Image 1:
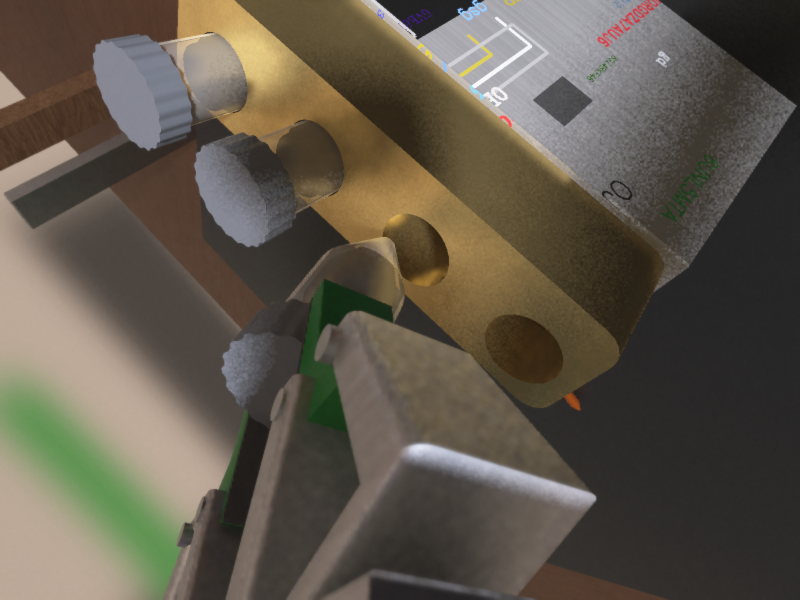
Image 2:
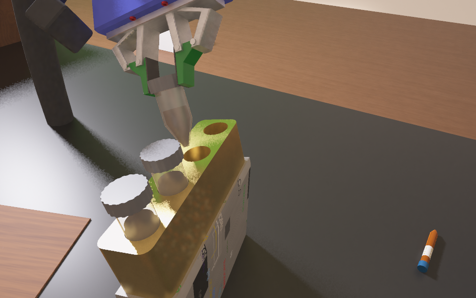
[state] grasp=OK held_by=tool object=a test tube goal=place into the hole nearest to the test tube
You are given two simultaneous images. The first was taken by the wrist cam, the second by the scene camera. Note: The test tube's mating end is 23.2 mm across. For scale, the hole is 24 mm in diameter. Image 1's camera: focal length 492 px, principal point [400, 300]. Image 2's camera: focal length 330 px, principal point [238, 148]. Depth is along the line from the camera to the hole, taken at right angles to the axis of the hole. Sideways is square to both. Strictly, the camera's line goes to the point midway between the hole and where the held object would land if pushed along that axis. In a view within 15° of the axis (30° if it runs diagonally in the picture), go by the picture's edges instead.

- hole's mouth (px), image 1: [414, 251]
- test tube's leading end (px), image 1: [385, 246]
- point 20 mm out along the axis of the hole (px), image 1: [373, 283]
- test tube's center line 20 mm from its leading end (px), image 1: [360, 284]
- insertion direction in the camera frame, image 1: [0.58, -0.50, 0.64]
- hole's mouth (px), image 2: [196, 153]
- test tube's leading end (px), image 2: [186, 146]
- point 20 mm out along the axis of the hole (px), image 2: [190, 133]
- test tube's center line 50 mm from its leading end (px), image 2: [167, 86]
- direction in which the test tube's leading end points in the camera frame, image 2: [0.26, 0.94, 0.20]
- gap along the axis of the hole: 11 mm
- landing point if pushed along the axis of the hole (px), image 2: [189, 156]
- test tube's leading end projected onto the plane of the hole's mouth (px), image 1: [407, 230]

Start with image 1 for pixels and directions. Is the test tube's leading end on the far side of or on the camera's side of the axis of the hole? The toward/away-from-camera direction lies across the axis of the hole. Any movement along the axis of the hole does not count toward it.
camera's side

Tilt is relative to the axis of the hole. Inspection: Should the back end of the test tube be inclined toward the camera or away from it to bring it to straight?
The back end should be inclined 15° away from the camera.

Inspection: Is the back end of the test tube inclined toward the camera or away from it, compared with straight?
The back end is inclined 15° toward the camera.
